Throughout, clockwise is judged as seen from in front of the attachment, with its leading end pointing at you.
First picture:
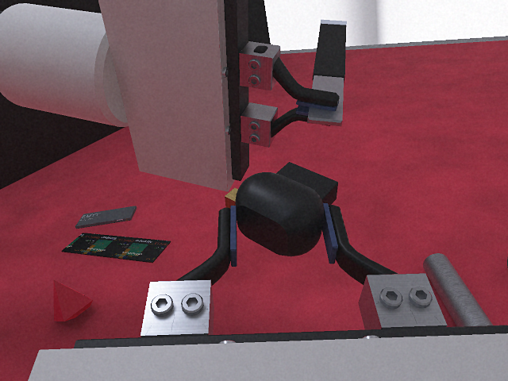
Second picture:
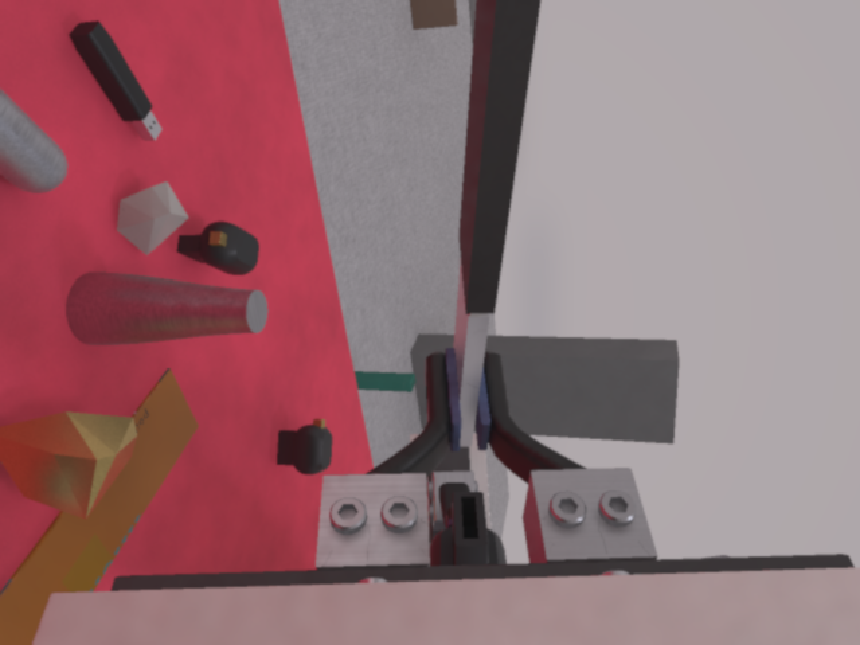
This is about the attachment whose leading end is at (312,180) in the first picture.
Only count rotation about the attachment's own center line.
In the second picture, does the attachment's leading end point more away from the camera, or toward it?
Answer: toward
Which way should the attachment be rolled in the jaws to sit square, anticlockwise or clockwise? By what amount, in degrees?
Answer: anticlockwise, 3 degrees
